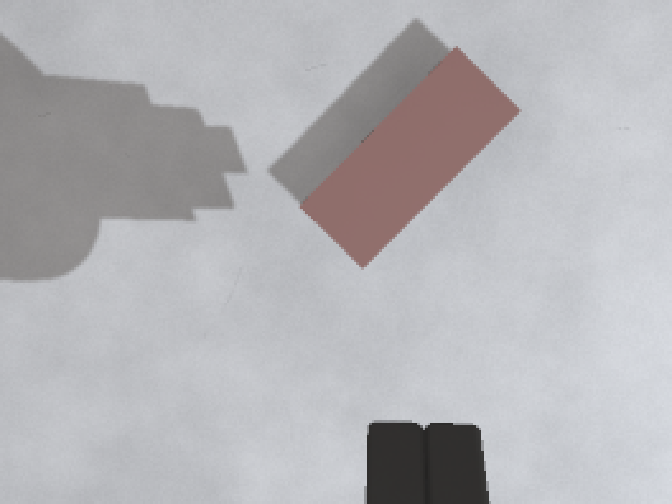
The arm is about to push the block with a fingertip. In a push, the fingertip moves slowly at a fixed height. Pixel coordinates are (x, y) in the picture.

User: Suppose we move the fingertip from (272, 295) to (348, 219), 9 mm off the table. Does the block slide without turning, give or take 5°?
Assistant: Yes.
